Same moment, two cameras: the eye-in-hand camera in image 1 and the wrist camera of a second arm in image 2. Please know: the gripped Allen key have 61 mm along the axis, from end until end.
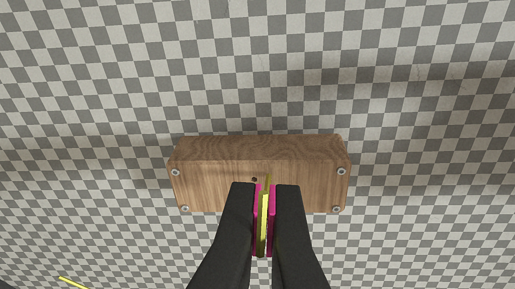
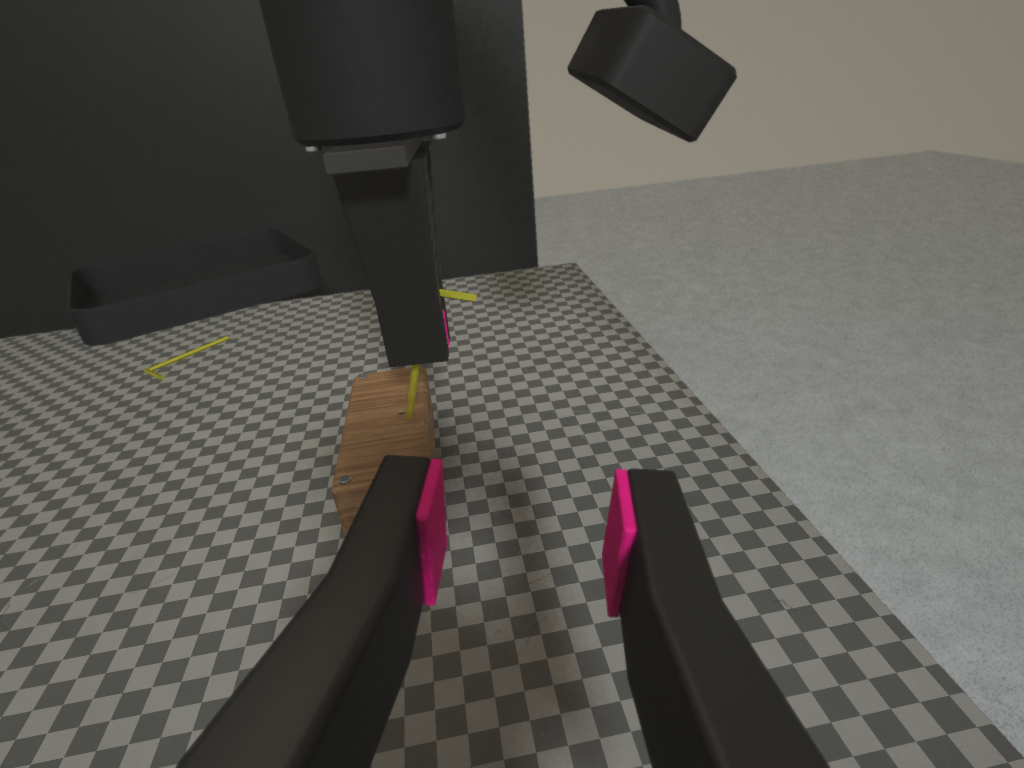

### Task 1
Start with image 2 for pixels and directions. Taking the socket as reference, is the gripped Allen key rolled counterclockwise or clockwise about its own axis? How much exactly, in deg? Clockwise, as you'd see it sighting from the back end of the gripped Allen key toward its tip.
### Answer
Can't tell exactly from this view: probably between 12° clockwise and 27° counterclockwise. I'd look again from closer, or from another side.
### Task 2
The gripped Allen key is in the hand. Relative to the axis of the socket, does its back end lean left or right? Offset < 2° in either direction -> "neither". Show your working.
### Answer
Tip at [409, 418]
20 mm back along its center line: [414, 377]
If it were straight, that would be at [401, 378]
The difference has a component of 12.6 px right
At about 2.38 px/mm, that's 12.6 / 2.38 = 5.3 mm
Its back end leans asin(5.3 / 20) = 15° that way, so its tip points left
Final answer: right
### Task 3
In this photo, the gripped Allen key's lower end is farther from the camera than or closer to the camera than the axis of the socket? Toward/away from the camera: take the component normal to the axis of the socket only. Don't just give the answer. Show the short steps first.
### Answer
Image 2: tip at [409, 418], socket at [401, 413]
Image 1: tip at [268, 175], socket at [253, 179]
Let g be the gap along the axis, d the offset away from image 2's camera, and s the offset to the right in image 2
s ≈ 3.1 mm
In image 2 it looks -2.9 mm out along the axis: 0.86 g + 0.51 d = -2.9
In image 1 it looks 7.5 mm across the axis (right is positive): -0.97 d - 0.25 s = 7.5
Solving: g = 1.7 mm, d = -8.5 mm
Final answer: closer
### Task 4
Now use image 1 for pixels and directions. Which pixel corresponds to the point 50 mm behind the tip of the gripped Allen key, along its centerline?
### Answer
[262, 233]
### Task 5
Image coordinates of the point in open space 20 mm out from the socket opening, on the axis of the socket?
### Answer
[251, 207]
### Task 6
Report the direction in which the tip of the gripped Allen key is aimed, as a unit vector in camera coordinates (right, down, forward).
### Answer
[0.08, -0.30, 0.95]
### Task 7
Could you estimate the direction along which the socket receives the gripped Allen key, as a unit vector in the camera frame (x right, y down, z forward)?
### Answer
[0.06, -0.54, 0.84]
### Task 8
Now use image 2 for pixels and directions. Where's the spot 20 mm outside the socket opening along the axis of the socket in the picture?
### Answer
[393, 374]
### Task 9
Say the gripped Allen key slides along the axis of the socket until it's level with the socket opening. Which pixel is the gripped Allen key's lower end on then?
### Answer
[410, 421]
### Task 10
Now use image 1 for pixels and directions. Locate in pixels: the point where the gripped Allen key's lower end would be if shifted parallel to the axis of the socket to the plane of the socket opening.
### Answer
[268, 173]
